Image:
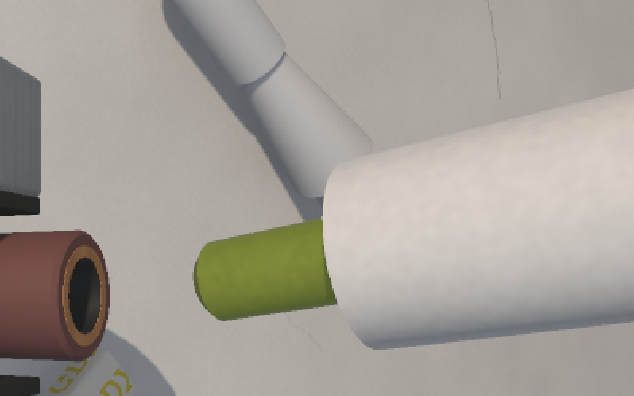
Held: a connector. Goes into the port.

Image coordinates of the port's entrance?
(85, 295)

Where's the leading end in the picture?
(208, 283)

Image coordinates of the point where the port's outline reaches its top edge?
(85, 257)

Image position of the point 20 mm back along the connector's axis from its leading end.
(527, 225)

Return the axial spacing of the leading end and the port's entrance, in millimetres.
11 mm

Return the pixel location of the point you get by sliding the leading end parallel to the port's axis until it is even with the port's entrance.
(65, 284)

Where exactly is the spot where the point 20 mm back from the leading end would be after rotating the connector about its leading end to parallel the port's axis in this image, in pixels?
(543, 280)

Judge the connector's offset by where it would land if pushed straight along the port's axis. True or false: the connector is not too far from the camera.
True

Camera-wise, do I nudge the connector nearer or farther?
farther

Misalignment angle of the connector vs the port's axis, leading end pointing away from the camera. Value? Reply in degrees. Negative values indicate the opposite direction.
+12

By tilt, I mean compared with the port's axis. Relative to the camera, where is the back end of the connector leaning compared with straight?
Toward the camera

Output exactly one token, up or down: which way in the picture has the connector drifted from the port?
up

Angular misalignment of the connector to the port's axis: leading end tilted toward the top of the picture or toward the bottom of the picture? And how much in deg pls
down, 9 degrees

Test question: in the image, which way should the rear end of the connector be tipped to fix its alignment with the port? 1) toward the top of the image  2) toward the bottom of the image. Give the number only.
2

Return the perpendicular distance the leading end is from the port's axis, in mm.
3 mm
